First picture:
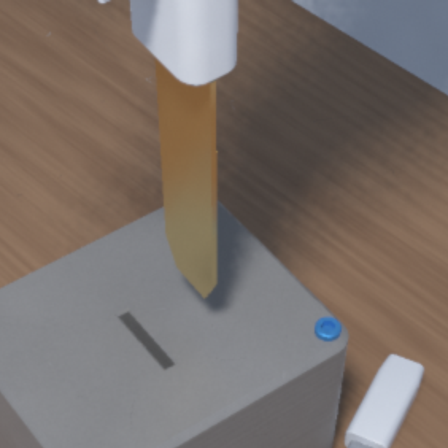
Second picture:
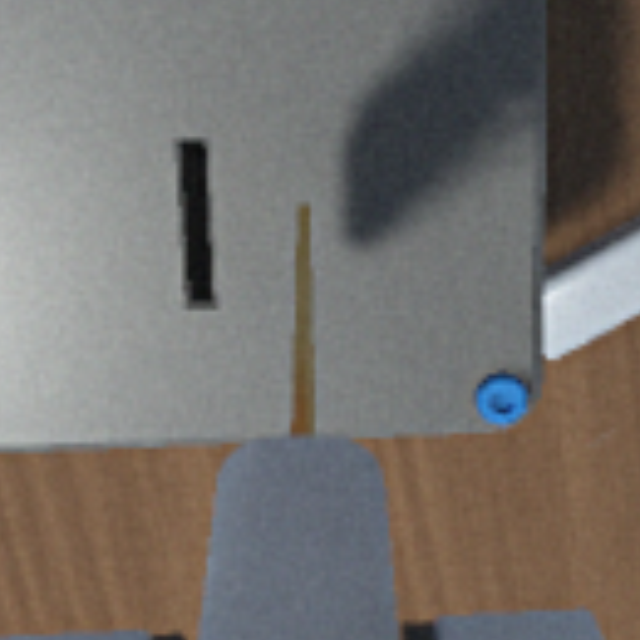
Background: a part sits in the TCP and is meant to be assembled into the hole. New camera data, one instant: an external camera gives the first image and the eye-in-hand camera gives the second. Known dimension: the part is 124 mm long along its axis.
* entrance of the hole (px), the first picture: [146, 338]
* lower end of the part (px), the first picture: [191, 282]
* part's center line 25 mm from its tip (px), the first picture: [189, 205]
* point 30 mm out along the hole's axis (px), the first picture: [138, 246]
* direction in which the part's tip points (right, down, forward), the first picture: [0.00, 0.49, 0.87]
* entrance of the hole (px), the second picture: [197, 224]
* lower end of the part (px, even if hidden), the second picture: [306, 260]
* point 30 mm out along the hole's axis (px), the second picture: [185, 306]
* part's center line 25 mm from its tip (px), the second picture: [305, 348]
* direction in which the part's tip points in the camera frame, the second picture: [-0.02, -0.33, 0.94]
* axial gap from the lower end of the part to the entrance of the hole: 12.1 mm
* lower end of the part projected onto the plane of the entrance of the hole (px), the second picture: [303, 230]
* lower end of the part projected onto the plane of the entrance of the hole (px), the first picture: [192, 317]
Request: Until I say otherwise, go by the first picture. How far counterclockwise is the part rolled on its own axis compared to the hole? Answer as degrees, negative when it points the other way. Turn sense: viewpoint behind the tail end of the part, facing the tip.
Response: 0
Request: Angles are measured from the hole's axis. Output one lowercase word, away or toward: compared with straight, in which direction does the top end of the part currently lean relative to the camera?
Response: toward
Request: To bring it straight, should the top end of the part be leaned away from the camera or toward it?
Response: Lean it 3 degrees away from the camera.
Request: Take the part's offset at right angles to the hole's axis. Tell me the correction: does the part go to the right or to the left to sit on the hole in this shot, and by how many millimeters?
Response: To the left, 11.2 millimeters
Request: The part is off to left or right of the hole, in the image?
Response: Right
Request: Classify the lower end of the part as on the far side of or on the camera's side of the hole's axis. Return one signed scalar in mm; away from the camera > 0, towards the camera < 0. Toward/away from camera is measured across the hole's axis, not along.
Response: 5.6
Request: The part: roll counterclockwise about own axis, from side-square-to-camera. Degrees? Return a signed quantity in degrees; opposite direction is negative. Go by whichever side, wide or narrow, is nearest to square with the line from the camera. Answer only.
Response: 33
